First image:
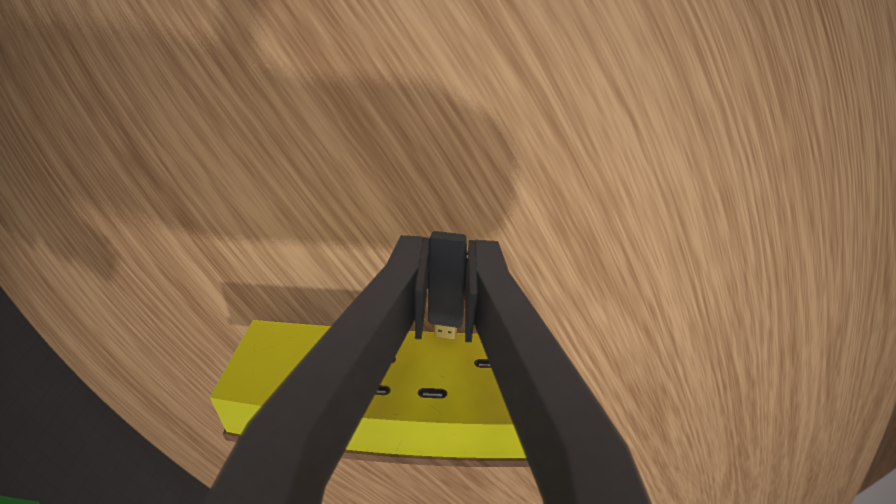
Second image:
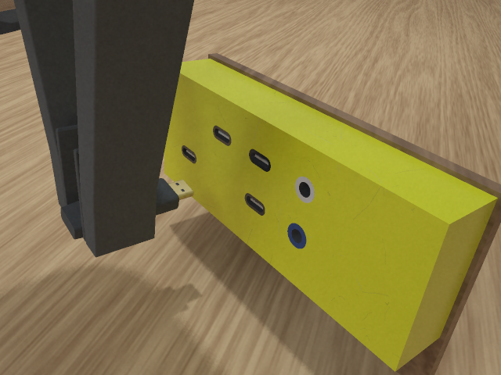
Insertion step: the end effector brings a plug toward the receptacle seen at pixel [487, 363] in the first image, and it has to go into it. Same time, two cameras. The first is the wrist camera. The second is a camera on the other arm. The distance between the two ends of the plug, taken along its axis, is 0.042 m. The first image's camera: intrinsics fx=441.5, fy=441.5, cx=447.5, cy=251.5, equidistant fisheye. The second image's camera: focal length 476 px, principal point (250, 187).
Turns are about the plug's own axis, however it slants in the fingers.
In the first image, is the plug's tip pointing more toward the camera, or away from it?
away

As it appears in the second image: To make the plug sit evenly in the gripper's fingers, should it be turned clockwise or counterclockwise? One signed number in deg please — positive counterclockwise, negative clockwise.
+9.7
